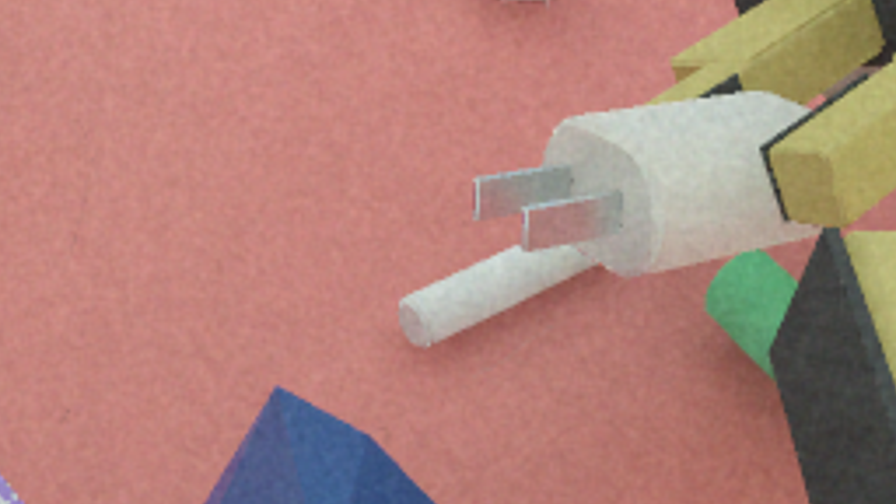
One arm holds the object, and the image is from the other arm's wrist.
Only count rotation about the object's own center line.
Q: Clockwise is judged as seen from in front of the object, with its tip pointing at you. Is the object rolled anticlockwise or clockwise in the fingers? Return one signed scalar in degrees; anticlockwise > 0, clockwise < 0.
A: -15.1
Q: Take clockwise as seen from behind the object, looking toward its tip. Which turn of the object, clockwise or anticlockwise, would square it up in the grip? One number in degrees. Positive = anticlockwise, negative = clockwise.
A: -15.1
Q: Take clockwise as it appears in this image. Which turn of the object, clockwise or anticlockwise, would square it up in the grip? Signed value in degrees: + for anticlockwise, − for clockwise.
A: 15.1
